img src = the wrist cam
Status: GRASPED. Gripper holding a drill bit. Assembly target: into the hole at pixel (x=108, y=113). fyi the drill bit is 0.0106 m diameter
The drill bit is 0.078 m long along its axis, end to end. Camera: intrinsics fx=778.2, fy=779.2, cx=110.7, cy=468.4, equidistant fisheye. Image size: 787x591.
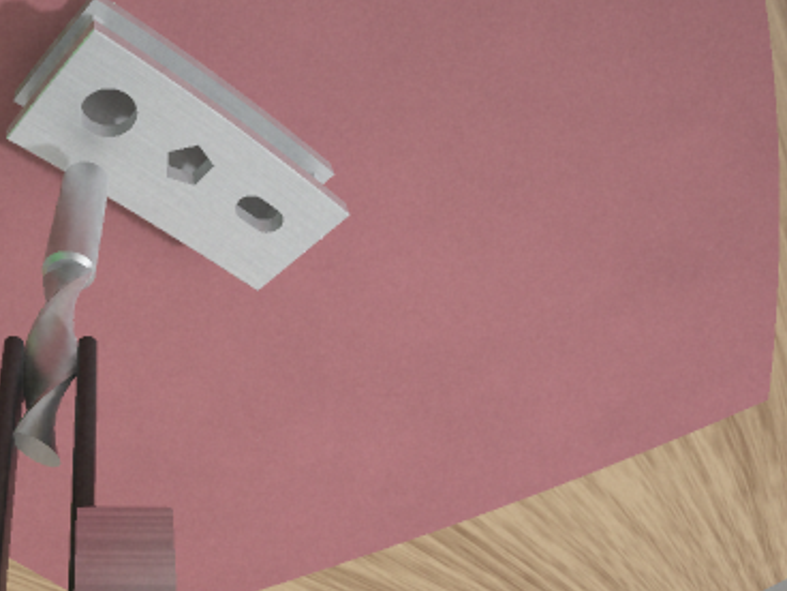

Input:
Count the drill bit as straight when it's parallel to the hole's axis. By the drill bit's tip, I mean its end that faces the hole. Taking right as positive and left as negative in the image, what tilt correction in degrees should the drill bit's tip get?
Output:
-5°

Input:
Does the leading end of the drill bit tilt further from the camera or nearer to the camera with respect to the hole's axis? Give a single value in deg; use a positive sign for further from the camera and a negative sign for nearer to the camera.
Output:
1

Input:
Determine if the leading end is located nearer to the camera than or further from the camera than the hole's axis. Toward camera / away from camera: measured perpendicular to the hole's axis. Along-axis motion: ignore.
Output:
Further

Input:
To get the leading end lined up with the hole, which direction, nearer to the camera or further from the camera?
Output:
Nearer
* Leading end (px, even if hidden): [86, 178]
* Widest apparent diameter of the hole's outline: 58 px
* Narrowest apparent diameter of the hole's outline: 48 px
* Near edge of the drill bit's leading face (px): [86, 163]
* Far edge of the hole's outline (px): [107, 137]
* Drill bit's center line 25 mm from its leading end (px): [73, 244]
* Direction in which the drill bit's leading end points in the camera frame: [0.08, -0.81, 0.58]
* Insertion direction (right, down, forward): [0.00, -0.82, 0.57]
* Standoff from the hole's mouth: 9.3 mm
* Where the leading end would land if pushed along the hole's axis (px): [87, 157]
